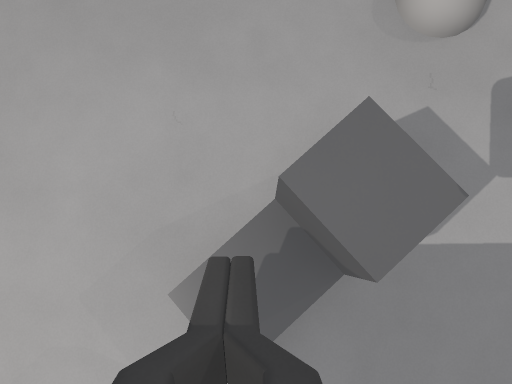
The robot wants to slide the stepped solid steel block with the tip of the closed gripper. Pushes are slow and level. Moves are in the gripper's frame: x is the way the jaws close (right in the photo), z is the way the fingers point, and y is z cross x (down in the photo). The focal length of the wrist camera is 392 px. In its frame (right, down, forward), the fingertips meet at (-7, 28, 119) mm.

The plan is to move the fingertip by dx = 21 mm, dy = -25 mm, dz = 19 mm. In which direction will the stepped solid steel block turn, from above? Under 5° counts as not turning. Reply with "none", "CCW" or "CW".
CW

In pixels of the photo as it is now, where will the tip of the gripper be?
(299, 182)

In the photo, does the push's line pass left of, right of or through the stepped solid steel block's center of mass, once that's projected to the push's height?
Left of it

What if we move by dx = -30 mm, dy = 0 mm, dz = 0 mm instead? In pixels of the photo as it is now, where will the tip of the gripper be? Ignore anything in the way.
(132, 286)
